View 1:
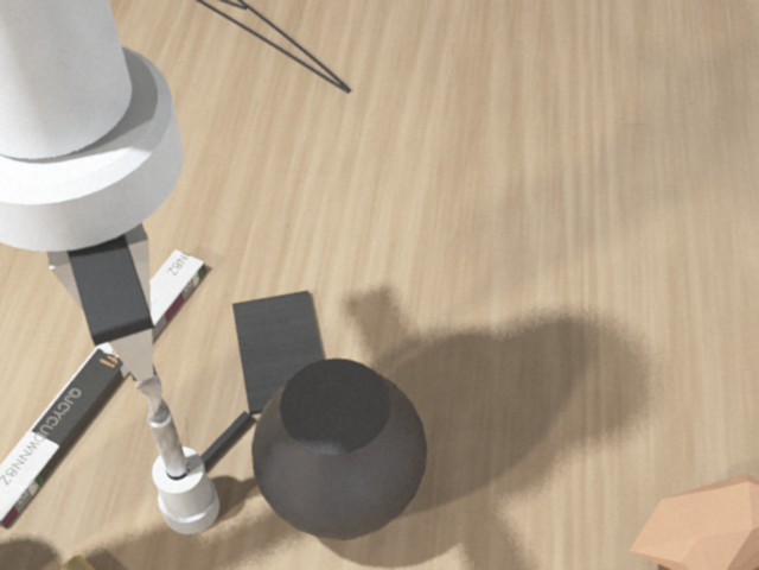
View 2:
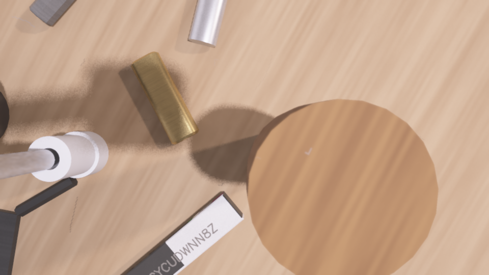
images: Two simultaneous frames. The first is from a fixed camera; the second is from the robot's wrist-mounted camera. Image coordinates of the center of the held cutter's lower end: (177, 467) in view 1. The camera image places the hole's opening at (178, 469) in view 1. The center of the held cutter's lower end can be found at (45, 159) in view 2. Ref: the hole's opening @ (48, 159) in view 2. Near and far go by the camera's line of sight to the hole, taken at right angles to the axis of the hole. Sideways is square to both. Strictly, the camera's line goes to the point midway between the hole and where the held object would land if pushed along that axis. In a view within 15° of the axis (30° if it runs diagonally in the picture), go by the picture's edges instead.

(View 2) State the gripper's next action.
It's lined up and straight, so guide it straight in.
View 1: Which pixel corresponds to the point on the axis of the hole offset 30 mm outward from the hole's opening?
(166, 437)
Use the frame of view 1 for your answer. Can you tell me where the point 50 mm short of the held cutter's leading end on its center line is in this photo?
(157, 409)
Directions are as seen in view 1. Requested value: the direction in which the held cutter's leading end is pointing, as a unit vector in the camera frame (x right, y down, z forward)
[0.01, 0.61, 0.79]
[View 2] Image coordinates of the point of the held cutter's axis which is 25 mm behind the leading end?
(9, 165)
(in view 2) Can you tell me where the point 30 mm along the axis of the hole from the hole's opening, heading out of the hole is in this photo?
(5, 165)
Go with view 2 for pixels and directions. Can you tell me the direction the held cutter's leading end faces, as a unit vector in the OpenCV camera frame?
[0.03, -0.04, 1.00]
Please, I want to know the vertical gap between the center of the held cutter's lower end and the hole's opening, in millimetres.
2.4 mm
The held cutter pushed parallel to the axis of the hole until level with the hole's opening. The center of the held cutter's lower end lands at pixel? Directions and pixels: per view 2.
(48, 159)
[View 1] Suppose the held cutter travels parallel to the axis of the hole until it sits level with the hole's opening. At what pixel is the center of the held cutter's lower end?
(178, 469)
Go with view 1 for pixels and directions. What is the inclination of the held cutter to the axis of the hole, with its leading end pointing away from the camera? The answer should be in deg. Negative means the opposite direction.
0
